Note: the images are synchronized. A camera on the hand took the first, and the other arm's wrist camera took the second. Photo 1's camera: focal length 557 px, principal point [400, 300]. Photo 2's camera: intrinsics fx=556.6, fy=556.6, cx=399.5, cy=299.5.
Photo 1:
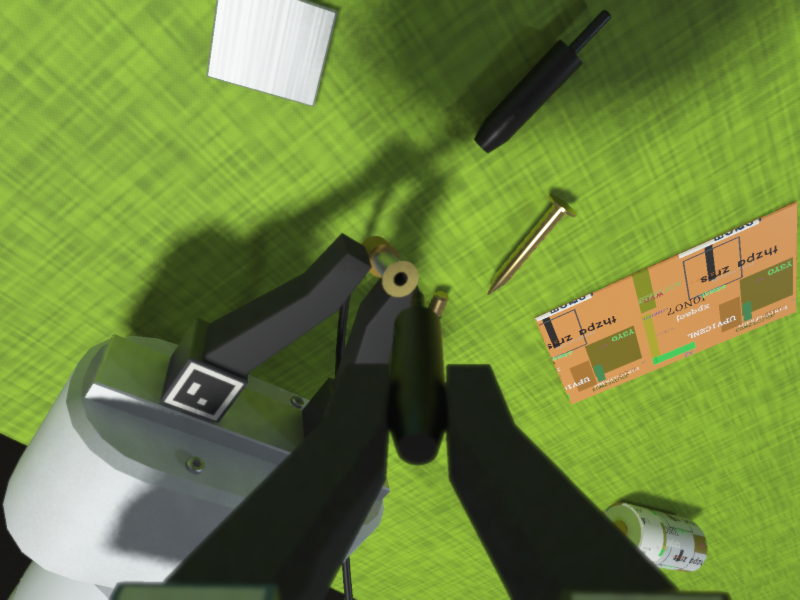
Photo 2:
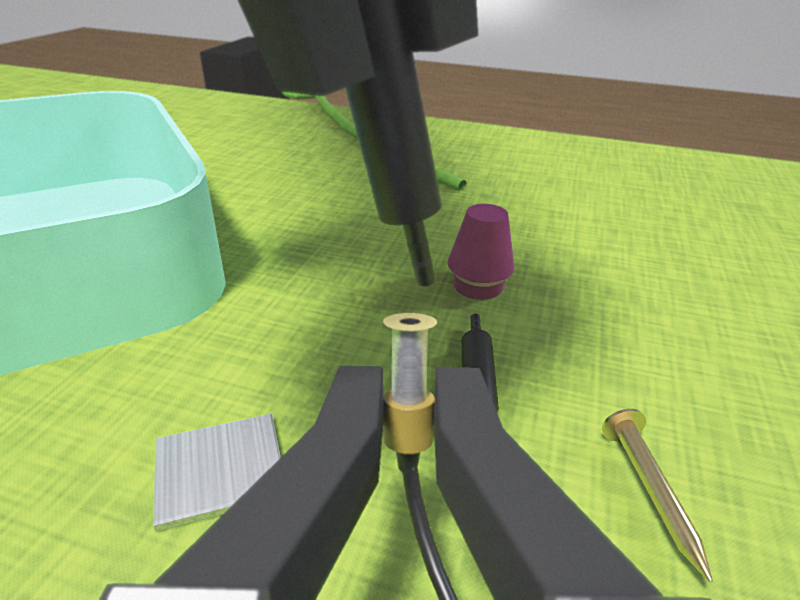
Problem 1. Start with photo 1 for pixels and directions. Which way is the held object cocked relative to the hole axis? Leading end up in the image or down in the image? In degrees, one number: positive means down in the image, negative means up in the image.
-6
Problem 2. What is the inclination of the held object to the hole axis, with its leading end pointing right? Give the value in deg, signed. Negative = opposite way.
20
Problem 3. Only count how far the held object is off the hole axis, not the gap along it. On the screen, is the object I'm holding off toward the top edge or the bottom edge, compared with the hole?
bottom
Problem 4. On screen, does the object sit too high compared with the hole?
No
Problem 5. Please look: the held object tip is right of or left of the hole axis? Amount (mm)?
right, 1.9 mm
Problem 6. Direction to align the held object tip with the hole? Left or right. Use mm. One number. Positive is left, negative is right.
1.9
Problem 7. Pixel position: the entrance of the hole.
[400, 279]
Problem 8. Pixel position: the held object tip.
[417, 296]
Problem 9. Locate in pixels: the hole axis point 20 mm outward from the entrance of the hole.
[429, 309]
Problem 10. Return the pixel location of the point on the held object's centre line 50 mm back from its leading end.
[417, 440]
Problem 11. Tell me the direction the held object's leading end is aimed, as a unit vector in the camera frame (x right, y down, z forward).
[0.03, -0.47, 0.88]
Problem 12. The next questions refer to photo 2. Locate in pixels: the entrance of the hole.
[410, 321]
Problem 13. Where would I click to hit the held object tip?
[426, 282]
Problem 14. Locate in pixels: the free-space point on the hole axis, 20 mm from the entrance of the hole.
[411, 209]
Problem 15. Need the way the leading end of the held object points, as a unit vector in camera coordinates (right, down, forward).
[0.21, 0.82, 0.53]
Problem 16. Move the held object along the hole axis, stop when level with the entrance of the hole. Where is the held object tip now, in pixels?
[425, 323]
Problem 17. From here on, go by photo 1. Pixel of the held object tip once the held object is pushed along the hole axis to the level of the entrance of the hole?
[407, 286]
